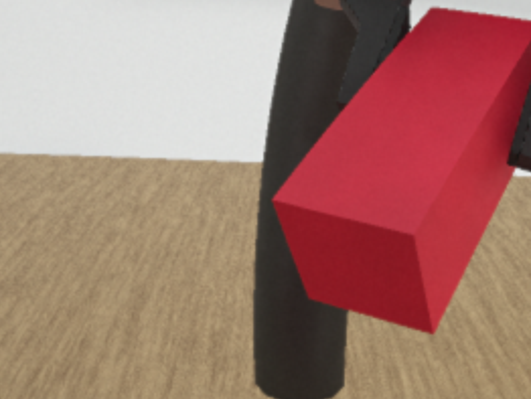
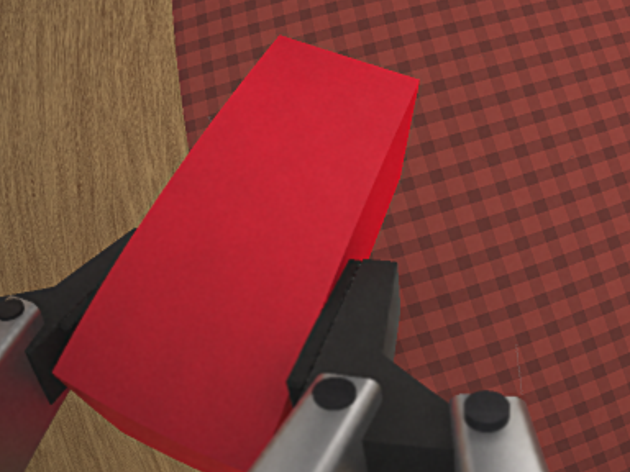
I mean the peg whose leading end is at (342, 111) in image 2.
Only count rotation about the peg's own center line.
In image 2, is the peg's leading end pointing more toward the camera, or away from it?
Away
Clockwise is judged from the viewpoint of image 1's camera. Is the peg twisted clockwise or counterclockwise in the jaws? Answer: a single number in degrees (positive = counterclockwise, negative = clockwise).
14
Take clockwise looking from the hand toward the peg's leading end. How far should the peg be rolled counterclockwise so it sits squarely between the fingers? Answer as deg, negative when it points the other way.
14
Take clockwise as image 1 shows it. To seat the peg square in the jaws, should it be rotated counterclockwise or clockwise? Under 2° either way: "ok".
Clockwise
